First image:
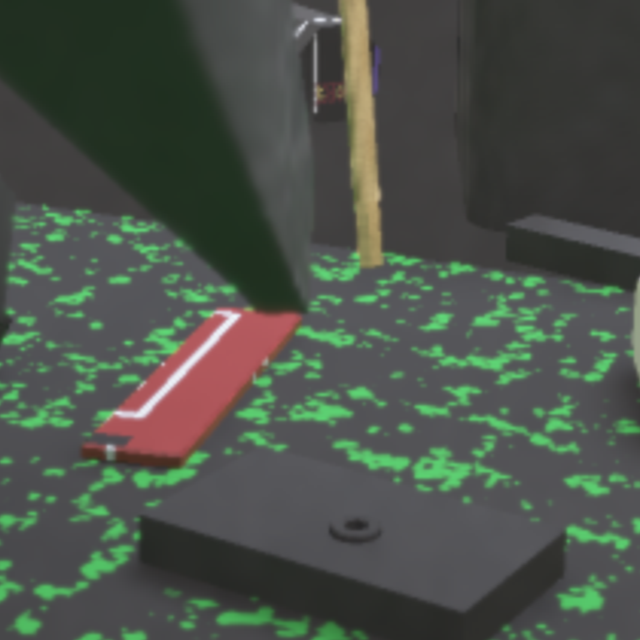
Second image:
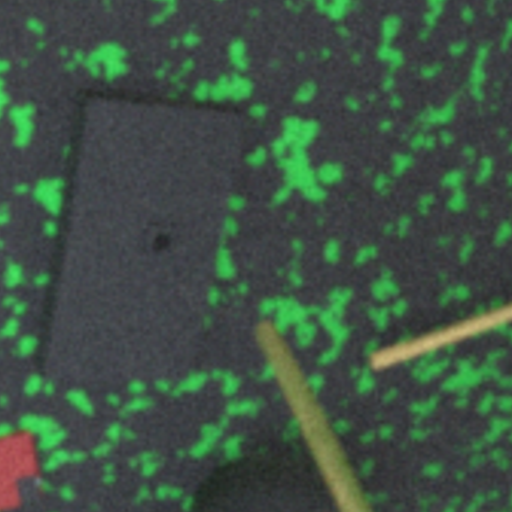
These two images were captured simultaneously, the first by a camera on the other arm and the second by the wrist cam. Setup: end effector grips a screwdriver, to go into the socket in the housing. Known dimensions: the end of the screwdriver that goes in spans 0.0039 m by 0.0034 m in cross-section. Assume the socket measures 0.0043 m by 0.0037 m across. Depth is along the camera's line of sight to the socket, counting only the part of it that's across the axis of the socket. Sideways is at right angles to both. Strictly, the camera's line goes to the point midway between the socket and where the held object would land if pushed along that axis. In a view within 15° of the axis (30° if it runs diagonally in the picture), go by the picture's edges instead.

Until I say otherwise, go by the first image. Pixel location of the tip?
(371, 265)

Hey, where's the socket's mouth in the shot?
(355, 524)

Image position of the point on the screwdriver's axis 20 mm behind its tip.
(361, 134)

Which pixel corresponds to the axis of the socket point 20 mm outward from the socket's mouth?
(358, 408)

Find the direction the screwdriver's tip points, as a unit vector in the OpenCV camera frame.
[0.05, 0.98, 0.17]

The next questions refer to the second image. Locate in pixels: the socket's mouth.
(162, 243)

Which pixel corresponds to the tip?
(265, 329)

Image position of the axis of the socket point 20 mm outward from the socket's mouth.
(199, 283)

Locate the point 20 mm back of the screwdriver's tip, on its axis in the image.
(304, 404)

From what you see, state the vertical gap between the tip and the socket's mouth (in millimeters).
44.3

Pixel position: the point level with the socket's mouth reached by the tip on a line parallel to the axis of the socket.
(172, 231)

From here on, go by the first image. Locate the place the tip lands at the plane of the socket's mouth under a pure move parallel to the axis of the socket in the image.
(363, 532)

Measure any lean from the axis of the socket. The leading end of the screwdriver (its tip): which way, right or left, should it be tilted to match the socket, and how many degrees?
Left, 5.4°

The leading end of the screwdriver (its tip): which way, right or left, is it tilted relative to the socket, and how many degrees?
Right, 5.4°

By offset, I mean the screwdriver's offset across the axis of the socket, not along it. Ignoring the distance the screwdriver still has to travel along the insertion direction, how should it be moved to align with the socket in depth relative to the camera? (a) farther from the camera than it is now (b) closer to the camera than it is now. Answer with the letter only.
a

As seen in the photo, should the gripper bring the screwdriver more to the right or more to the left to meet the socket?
It should bring it more to the left.

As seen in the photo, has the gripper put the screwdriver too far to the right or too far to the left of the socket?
It has put it too far to the right.

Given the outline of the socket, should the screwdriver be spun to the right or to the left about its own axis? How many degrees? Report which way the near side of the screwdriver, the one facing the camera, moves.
Can't tell exactly from this view: probably between 23.0° left and 15.0° right. I'd look again from closer, or from another side.

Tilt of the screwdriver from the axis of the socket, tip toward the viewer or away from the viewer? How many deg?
8.6° toward

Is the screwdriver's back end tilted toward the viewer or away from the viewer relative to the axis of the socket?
Away

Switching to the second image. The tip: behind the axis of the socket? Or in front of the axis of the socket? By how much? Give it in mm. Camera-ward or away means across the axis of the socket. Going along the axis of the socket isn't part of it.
0.3 mm in front
